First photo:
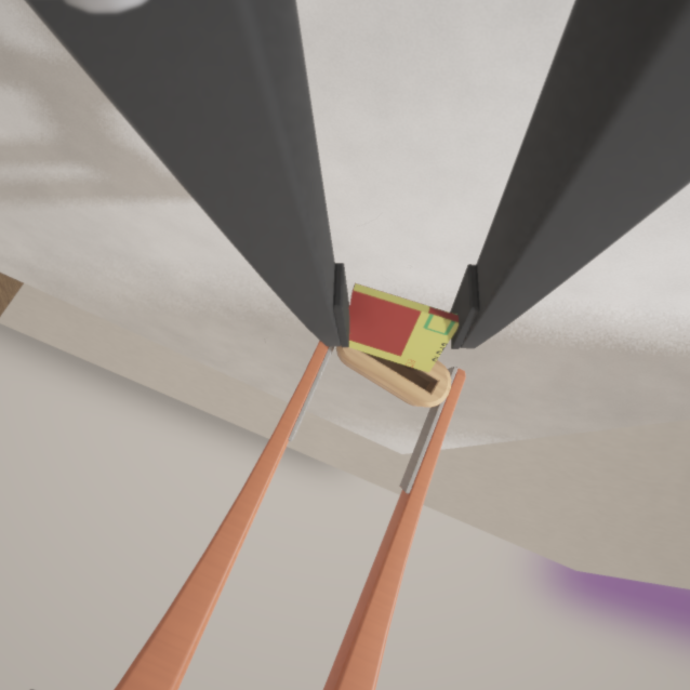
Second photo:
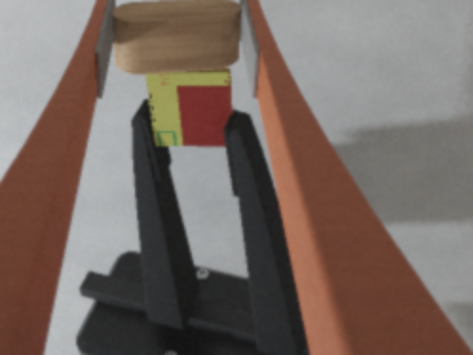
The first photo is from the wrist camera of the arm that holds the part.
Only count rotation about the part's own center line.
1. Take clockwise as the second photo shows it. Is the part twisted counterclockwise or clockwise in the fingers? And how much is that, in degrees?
counterclockwise, 15°
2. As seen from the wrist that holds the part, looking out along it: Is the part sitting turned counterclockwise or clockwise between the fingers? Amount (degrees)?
clockwise, 15°
